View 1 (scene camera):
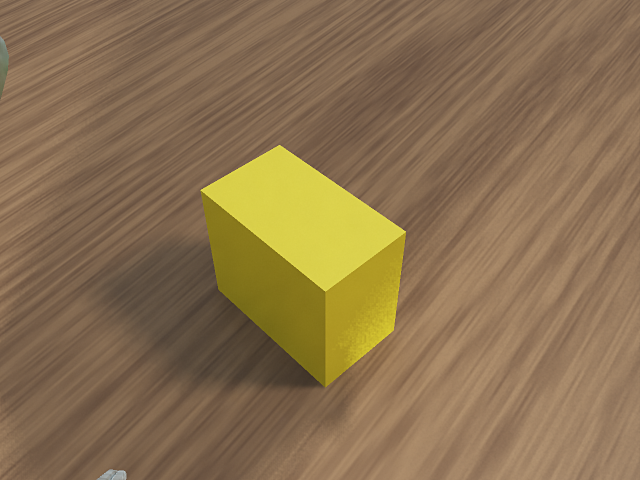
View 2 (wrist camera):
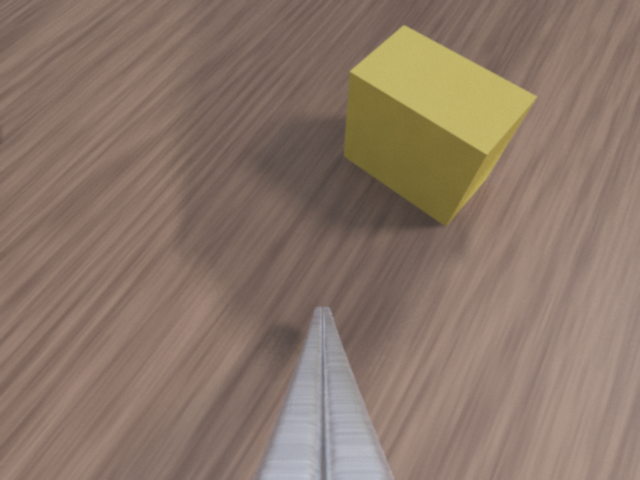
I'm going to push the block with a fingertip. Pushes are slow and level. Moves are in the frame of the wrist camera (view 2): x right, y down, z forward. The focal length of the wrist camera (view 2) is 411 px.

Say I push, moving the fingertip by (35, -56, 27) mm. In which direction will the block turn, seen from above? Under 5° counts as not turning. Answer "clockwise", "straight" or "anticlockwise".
straight

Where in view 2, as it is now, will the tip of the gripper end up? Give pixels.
(410, 161)

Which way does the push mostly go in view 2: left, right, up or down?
up

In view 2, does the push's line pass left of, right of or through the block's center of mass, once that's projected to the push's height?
Through it

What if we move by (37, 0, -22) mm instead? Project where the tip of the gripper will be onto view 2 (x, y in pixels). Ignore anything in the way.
(456, 329)

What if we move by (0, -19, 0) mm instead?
(322, 256)

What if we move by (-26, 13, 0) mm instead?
(244, 353)
